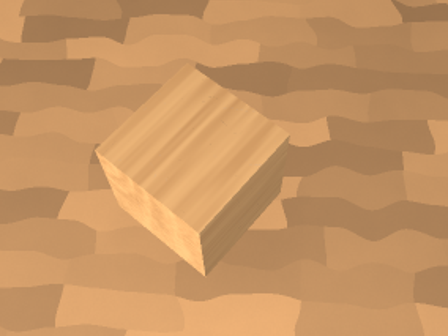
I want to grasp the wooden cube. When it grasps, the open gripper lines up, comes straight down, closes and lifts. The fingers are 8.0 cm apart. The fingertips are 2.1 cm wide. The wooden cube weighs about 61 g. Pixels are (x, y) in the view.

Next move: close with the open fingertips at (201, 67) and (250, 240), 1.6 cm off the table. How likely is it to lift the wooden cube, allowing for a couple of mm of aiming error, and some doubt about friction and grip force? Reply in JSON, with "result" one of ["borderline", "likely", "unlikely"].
{"result": "borderline"}
